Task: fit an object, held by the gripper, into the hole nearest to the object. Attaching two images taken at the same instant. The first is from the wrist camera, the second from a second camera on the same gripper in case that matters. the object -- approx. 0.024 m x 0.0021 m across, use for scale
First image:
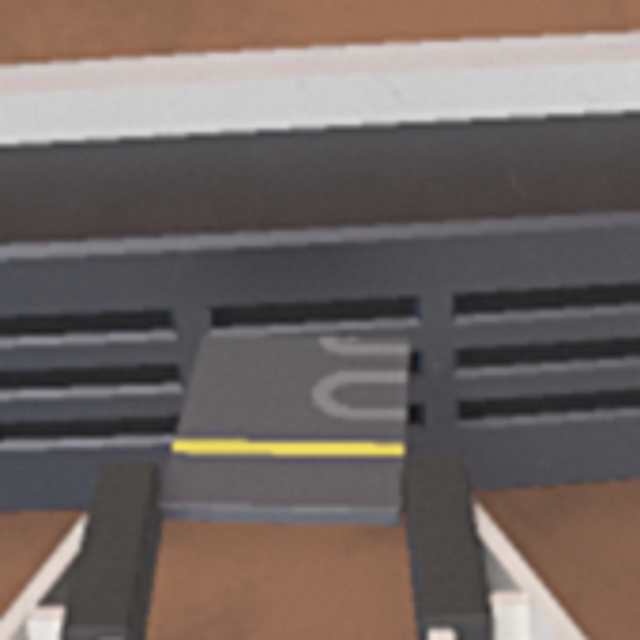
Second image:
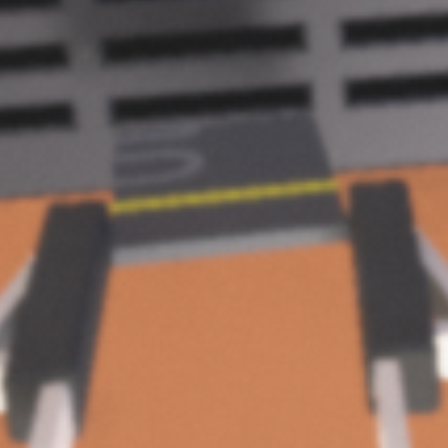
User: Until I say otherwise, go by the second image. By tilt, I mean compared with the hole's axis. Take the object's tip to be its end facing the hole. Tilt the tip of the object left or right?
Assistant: Right
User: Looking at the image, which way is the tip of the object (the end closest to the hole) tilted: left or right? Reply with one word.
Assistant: left
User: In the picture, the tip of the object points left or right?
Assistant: left
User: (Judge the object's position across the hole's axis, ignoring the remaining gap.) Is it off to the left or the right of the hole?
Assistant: right
